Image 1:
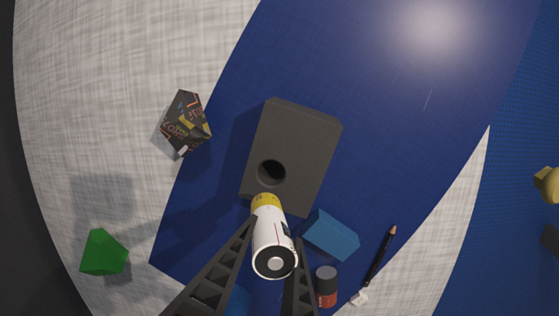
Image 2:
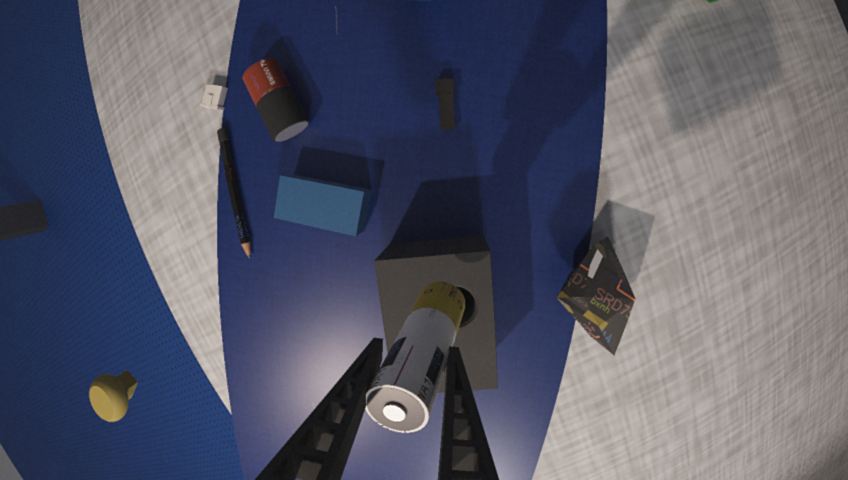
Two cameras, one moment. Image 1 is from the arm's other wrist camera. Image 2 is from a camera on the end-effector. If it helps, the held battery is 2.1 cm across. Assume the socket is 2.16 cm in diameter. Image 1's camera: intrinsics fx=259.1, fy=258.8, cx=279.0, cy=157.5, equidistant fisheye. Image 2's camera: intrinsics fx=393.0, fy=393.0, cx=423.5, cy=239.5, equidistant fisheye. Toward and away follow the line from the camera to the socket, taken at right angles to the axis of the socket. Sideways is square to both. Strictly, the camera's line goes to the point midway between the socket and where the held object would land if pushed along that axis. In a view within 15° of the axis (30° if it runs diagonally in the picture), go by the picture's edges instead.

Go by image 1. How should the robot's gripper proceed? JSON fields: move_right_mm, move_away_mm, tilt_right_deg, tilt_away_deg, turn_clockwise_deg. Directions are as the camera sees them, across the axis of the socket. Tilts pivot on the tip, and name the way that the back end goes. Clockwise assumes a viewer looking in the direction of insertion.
{"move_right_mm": -5.2, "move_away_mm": -12.6, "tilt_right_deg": -10, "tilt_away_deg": 11, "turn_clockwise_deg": 0}
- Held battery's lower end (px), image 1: [265, 206]
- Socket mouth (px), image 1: [270, 173]
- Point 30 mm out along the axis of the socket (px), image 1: [263, 189]
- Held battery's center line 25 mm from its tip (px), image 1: [268, 221]
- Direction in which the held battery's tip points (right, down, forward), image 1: [-0.11, -0.19, 0.97]
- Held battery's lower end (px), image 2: [442, 301]
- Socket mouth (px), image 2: [455, 306]
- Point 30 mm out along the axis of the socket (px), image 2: [454, 328]
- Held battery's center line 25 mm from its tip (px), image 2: [429, 332]
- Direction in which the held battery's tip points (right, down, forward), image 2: [0.25, -0.35, 0.90]
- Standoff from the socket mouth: 28 mm
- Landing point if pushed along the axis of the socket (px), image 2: [444, 284]
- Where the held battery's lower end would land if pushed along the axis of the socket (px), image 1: [271, 189]
